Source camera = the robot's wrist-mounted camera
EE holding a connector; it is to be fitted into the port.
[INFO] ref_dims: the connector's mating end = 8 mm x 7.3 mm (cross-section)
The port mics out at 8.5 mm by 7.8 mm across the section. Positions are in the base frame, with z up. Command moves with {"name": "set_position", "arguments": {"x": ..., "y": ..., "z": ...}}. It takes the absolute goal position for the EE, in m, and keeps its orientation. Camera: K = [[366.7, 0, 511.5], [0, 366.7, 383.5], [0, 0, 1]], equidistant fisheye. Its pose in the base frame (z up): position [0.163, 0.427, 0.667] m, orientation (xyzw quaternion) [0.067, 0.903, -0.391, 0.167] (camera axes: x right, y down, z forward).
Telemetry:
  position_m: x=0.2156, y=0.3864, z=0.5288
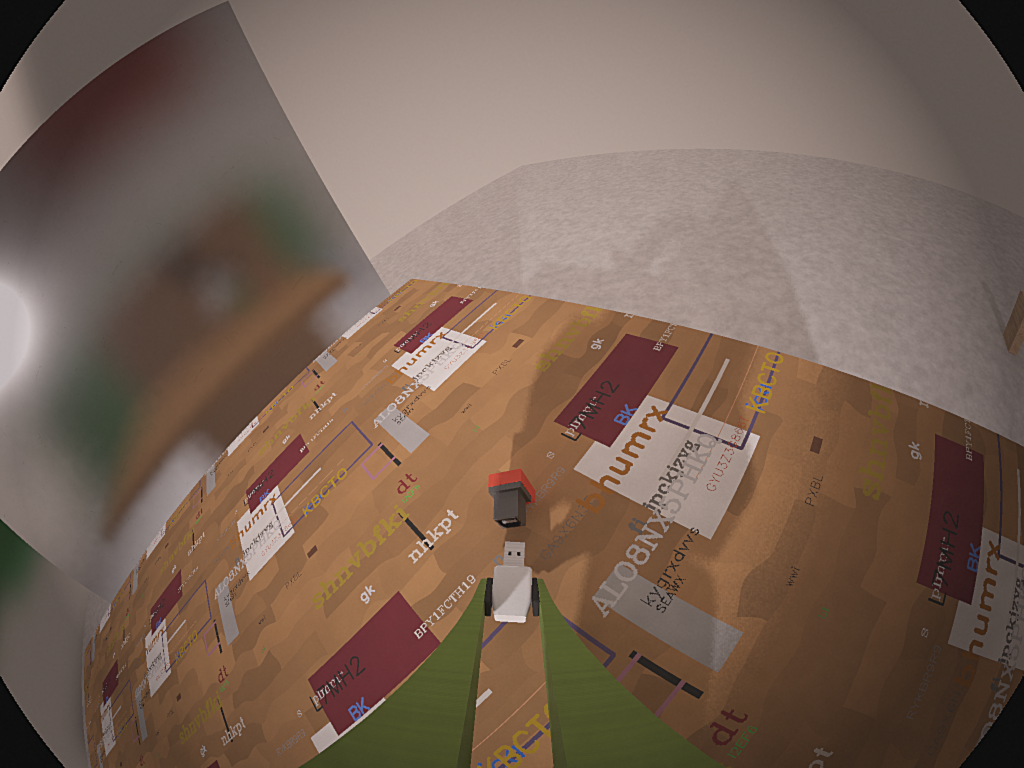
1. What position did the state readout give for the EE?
x=0.2156, y=0.3864, z=0.5288
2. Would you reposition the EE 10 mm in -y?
{"name": "set_position", "arguments": {"x": 0.2156, "y": 0.3764, "z": 0.5288}}
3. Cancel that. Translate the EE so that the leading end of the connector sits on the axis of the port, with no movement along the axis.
{"name": "set_position", "arguments": {"x": 0.2182, "y": 0.3864, "z": 0.5284}}
